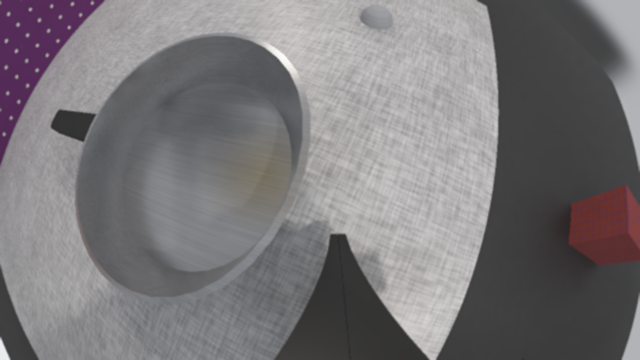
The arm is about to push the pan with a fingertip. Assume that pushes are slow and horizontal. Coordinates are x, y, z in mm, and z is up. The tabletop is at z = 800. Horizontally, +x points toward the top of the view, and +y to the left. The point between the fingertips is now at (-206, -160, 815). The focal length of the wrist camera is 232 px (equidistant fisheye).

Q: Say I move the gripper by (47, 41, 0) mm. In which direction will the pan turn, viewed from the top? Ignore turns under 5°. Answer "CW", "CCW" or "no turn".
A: CCW

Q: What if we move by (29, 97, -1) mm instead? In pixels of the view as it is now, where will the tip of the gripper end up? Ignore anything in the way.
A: (178, 182)
